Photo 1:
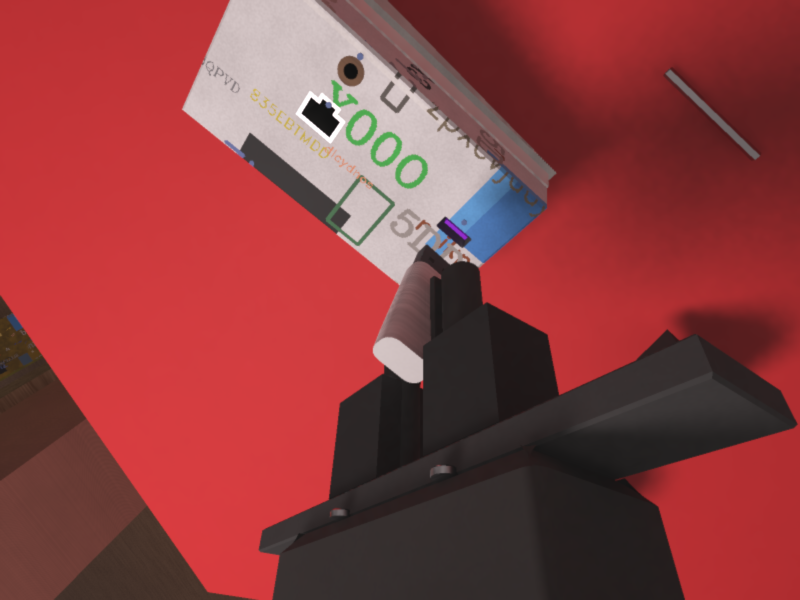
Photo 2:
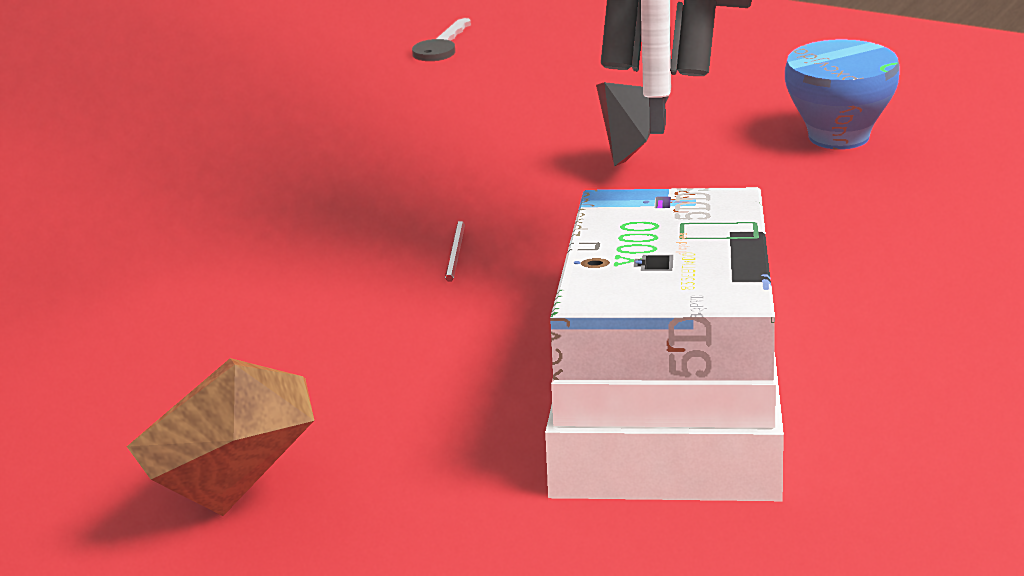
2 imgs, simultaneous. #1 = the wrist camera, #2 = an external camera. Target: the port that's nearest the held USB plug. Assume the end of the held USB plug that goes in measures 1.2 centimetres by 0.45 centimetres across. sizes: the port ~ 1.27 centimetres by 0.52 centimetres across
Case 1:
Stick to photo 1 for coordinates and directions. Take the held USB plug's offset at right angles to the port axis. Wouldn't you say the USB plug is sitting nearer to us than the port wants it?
Yes

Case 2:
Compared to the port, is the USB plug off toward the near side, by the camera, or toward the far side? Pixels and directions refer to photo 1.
Toward the near side, 2.1 mm.

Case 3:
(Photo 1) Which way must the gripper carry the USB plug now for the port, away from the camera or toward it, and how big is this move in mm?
Away from the camera, 2.1 mm.

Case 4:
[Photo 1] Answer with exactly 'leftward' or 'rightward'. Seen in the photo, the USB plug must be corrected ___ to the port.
rightward

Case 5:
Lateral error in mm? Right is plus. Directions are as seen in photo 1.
-2.3 mm
